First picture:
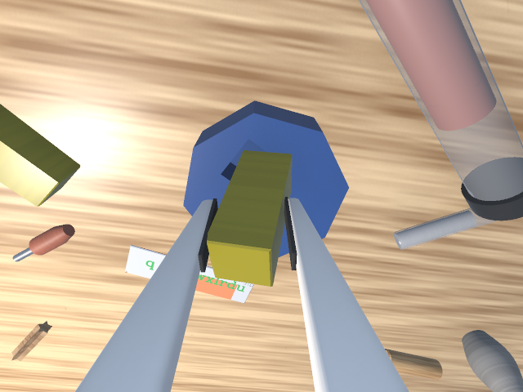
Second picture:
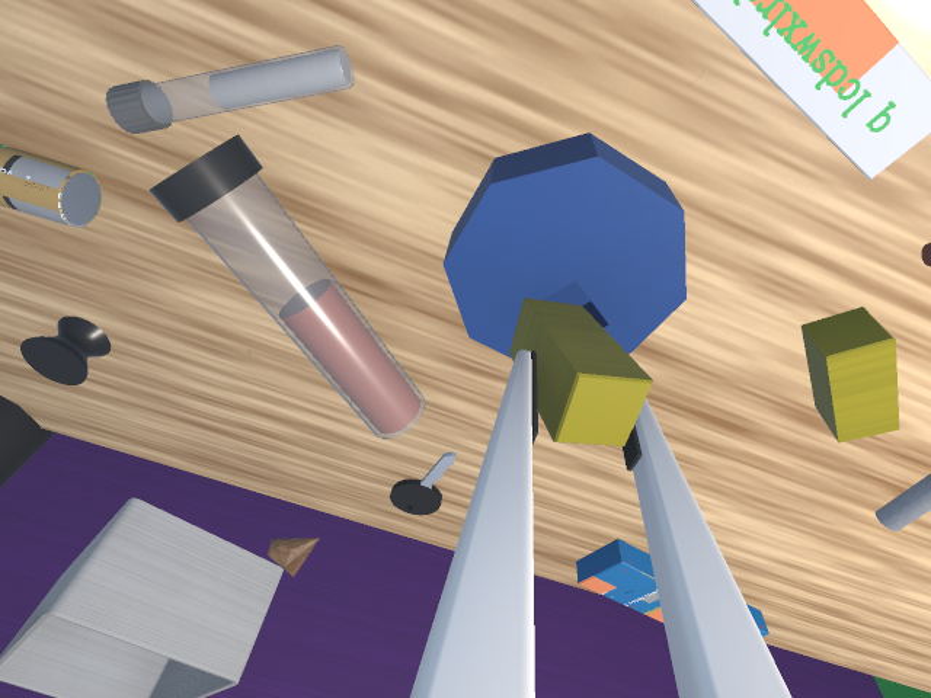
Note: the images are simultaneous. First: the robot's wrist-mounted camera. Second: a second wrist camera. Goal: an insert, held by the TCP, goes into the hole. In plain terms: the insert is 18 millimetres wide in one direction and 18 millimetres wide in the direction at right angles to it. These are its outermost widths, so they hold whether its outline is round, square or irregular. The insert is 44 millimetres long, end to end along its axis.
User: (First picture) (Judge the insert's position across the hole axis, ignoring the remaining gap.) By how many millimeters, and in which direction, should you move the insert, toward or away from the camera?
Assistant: 2 mm away from the camera

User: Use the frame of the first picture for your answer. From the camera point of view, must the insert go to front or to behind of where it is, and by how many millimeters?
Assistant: To behind, 2 mm

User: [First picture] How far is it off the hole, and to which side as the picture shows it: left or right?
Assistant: 6 mm to the right

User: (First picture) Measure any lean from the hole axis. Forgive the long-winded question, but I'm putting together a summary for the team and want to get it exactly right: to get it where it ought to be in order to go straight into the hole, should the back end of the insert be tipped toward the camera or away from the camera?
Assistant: Toward

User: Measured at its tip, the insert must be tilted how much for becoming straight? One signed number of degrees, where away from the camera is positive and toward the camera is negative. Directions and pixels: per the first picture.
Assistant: +14°

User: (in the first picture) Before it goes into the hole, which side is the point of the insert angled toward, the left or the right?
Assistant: It's angled toward the right.
